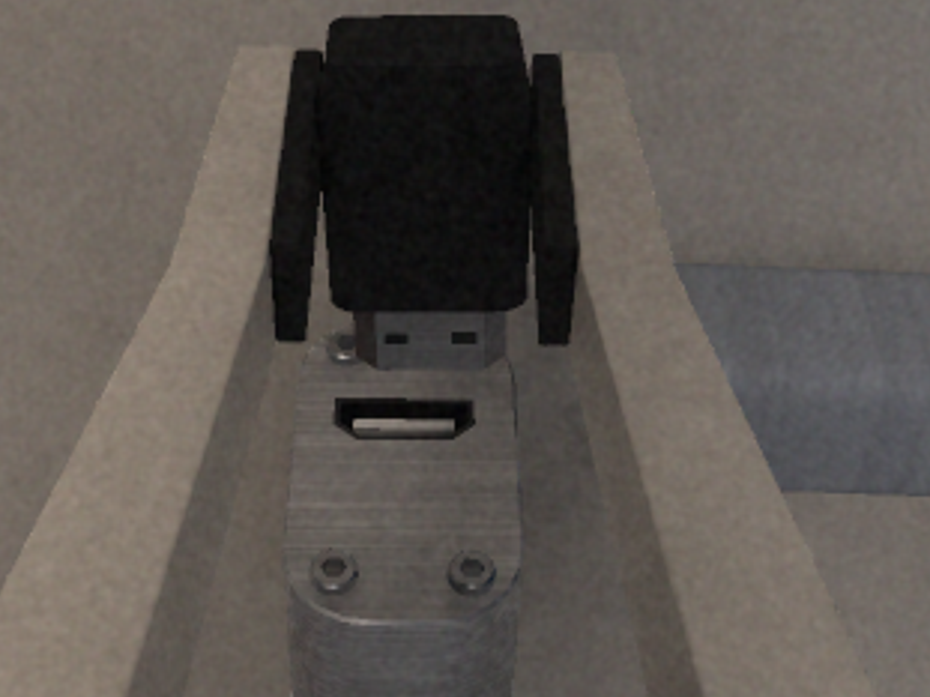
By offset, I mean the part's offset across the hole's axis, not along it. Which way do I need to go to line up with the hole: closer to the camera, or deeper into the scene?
Deeper into the scene.
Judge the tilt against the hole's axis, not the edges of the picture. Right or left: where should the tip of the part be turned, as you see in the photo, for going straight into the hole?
left
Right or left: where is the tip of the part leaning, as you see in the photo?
right
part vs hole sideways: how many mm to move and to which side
2.6 mm, left
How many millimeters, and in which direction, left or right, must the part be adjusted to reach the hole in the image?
2.6 mm, left
